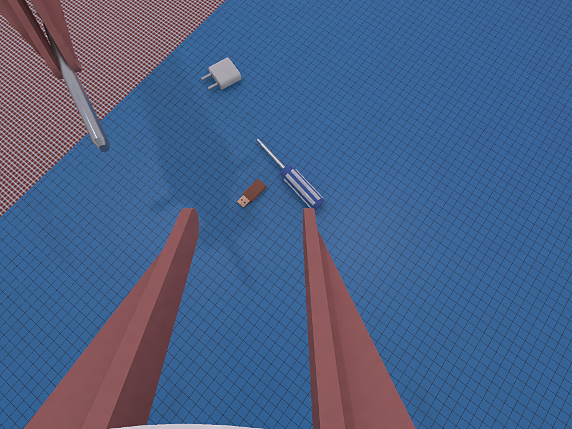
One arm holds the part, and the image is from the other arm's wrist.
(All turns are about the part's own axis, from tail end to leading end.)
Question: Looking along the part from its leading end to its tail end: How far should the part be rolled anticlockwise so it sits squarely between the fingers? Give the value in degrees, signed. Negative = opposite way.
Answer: 5.4

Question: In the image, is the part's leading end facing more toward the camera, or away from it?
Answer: Toward

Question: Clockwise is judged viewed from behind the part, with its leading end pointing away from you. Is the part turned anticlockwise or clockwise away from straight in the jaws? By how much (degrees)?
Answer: 5.4° anticlockwise
